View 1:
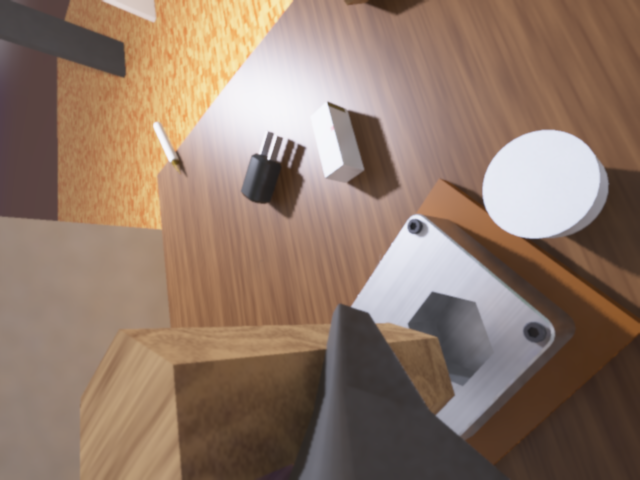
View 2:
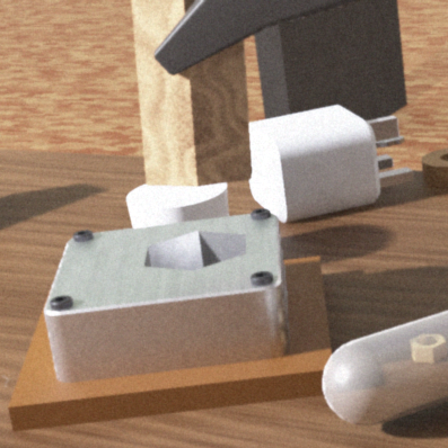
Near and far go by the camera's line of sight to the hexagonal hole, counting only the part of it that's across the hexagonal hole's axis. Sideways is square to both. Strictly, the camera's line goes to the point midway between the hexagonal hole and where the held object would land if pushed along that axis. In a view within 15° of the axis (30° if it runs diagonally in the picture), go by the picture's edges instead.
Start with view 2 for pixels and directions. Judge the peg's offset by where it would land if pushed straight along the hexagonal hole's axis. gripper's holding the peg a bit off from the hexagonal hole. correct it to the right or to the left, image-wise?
to the left
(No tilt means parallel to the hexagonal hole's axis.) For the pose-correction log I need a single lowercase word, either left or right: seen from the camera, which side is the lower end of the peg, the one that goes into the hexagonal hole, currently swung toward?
left
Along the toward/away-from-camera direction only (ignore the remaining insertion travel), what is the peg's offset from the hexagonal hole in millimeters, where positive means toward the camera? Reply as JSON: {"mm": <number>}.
{"mm": 9.3}
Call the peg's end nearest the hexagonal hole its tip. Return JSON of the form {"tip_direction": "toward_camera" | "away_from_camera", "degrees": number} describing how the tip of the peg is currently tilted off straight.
{"tip_direction": "toward_camera", "degrees": 9}
